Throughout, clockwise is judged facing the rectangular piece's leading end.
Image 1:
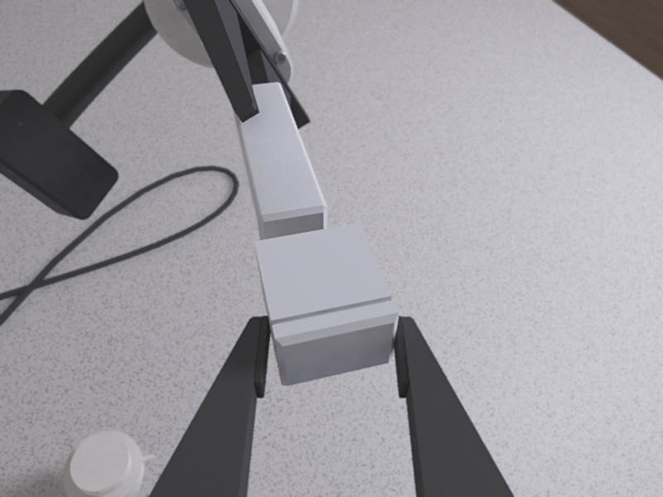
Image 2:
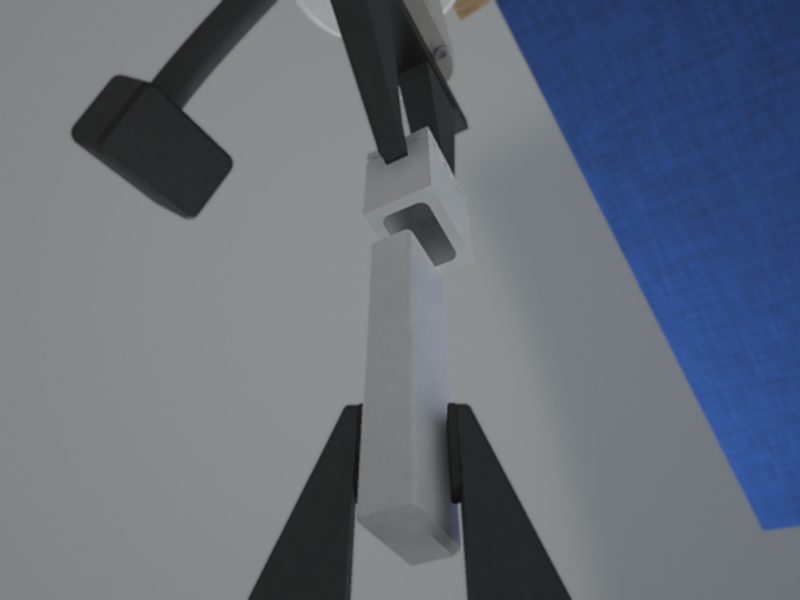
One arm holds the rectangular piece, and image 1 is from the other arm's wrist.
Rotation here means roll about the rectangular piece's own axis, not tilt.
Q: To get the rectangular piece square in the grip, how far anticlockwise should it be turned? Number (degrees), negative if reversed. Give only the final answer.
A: +27
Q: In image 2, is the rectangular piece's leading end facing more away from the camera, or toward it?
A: away
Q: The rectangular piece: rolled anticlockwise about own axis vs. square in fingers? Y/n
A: no
